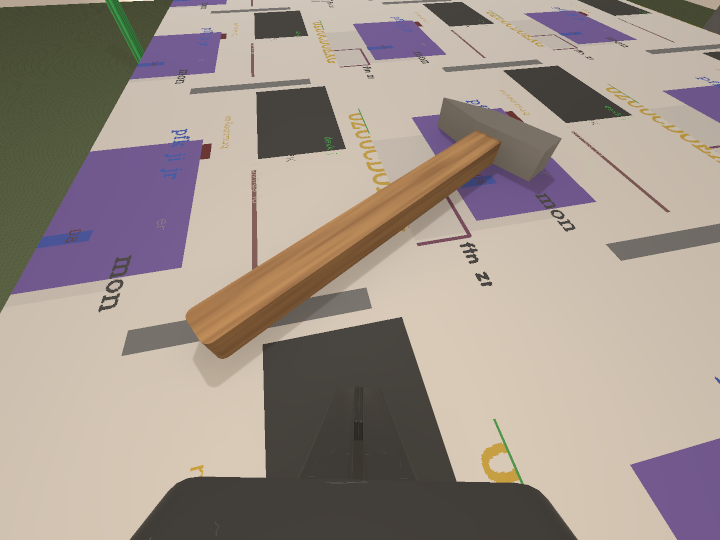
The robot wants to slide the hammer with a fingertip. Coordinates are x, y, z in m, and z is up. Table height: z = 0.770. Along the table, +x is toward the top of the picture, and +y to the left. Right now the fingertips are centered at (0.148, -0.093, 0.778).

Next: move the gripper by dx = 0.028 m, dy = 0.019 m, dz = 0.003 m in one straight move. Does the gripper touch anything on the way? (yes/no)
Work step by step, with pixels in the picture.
Path of the gripper's tip: (359, 394) to (312, 320)
Height above the table: 0.008 m to 0.011 m
Nothing is in the way.
Answer: no
